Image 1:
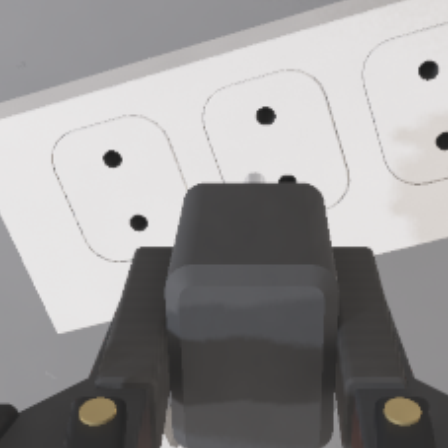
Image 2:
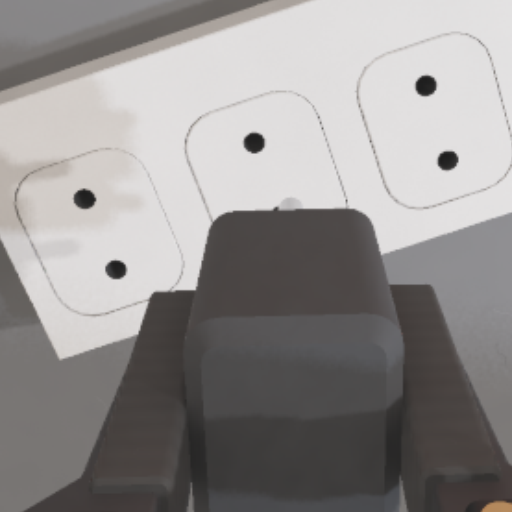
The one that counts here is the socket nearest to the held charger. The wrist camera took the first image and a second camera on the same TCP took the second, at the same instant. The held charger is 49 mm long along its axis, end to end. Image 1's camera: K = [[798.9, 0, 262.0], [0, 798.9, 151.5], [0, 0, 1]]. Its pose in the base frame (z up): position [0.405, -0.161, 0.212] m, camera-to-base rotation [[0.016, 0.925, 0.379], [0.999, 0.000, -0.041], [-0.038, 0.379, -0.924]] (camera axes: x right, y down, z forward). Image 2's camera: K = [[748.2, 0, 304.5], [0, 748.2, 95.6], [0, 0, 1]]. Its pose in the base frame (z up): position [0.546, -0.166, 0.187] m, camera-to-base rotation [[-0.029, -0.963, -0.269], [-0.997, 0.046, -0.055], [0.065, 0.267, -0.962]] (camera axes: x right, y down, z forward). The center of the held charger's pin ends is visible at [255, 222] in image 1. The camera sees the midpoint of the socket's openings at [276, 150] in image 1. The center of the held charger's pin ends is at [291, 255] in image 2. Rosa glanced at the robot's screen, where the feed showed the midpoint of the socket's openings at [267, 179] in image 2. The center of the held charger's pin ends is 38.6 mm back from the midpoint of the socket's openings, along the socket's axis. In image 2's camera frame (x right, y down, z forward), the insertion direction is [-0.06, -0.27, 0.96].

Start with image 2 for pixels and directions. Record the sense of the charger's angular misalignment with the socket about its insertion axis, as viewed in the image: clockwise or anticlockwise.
clockwise
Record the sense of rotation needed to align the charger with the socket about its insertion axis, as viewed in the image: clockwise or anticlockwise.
anticlockwise
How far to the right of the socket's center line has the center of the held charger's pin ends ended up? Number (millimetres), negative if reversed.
4
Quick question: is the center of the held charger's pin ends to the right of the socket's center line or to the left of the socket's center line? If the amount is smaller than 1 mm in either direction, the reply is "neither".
right
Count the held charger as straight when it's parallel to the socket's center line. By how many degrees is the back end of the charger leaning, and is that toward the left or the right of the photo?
2.2°, toward the left.
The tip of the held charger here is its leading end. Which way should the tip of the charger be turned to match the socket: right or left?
Left
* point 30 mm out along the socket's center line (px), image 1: [273, 202]
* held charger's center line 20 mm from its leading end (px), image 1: [254, 272]
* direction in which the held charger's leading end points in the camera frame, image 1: [0.00, -0.37, 0.93]
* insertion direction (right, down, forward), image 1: [0.04, -0.38, 0.92]
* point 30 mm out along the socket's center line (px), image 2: [270, 238]
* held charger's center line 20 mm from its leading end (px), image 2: [293, 317]
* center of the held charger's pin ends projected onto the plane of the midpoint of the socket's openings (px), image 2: [283, 176]
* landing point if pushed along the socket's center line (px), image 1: [262, 152]
